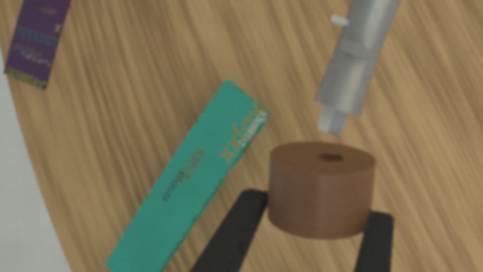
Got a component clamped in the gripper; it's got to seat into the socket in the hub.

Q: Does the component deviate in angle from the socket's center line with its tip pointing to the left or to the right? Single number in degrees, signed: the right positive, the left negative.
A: -14.7
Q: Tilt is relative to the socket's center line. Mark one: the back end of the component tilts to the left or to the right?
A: right
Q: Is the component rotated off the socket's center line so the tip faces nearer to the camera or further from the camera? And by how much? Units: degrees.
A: 9.7° nearer
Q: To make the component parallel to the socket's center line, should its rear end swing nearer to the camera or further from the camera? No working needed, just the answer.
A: nearer
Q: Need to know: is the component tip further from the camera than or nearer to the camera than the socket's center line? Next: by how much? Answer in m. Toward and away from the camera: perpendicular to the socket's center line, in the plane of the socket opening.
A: 0.0016 m nearer
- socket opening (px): (330, 157)
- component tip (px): (328, 132)
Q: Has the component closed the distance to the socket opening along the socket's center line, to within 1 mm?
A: no
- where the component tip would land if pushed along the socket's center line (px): (326, 159)
